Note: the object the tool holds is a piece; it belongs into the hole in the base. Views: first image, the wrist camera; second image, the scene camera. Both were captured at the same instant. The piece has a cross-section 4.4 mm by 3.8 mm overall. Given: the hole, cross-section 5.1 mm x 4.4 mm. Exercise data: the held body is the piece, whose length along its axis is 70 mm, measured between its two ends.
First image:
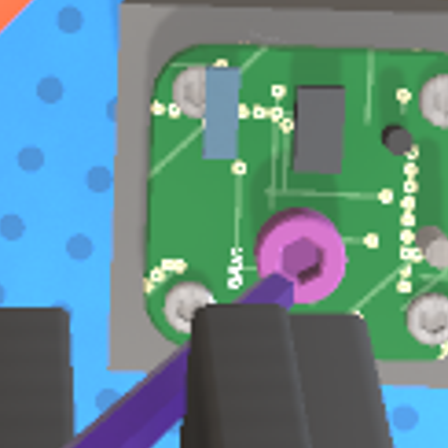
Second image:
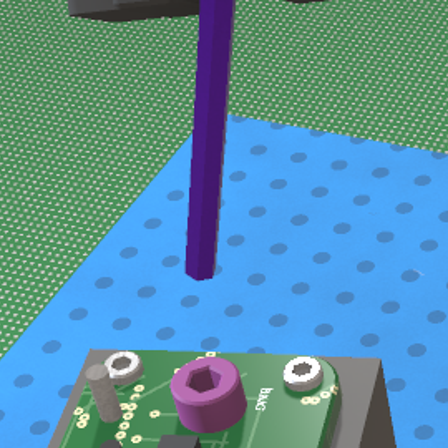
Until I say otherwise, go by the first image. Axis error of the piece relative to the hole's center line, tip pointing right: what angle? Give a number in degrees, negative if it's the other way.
15

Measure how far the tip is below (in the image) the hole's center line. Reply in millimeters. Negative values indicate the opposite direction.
-0.8

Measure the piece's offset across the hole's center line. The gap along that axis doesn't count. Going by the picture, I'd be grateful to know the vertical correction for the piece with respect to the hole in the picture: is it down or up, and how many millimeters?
Down, 0.8 mm
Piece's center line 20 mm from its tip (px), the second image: [207, 158]
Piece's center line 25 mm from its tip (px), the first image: [217, 346]
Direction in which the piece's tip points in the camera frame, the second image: [-0.21, 0.67, 0.71]
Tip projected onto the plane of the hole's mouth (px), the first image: [265, 252]

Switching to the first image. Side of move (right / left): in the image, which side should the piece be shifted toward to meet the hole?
Right

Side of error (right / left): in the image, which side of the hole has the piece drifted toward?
Left
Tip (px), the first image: [275, 292]
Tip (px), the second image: [200, 272]
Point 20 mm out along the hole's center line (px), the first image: [314, 297]
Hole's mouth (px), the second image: [204, 379]
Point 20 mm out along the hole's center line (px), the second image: [175, 275]
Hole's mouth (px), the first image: [301, 260]
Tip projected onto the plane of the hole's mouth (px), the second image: [230, 383]
